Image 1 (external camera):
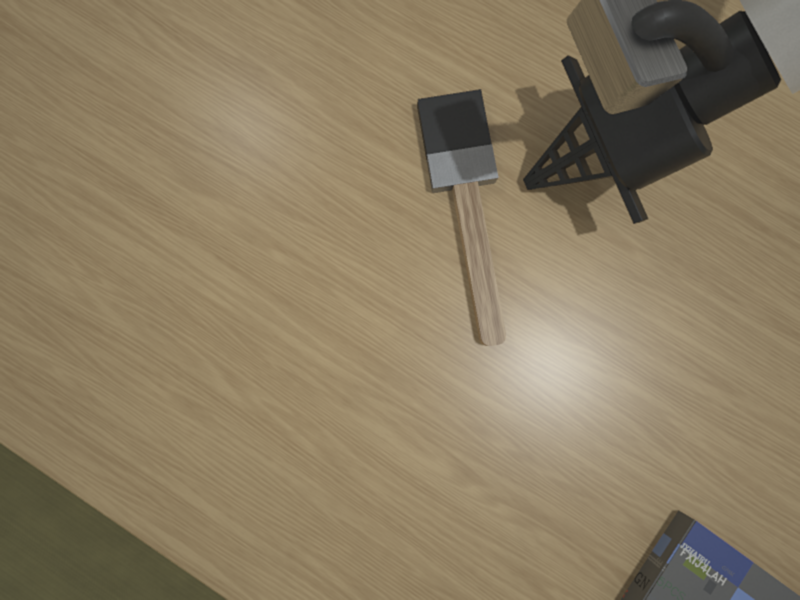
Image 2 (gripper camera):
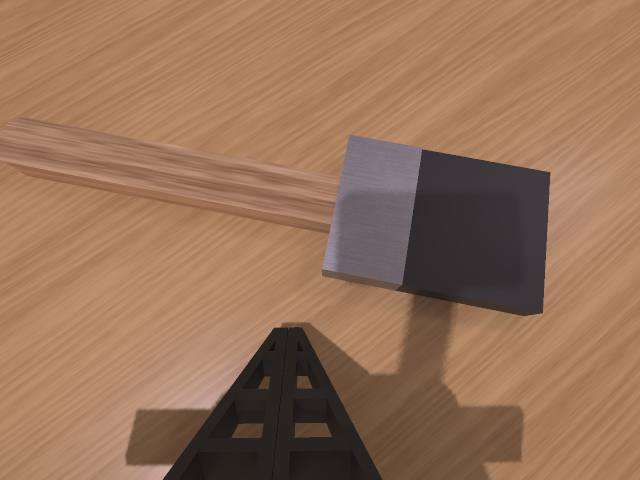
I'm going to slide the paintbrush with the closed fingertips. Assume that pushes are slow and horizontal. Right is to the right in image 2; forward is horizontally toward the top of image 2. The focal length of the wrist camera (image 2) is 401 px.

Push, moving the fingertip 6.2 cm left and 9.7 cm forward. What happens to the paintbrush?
It slides, and turns clockwise by about 20° (seen from above).

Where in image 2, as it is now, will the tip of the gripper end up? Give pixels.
(134, 77)

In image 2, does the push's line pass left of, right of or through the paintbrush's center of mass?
Left of it

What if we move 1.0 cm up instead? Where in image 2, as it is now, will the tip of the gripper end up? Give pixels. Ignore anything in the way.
(285, 331)

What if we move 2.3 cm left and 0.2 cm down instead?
(219, 333)

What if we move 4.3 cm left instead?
(154, 332)
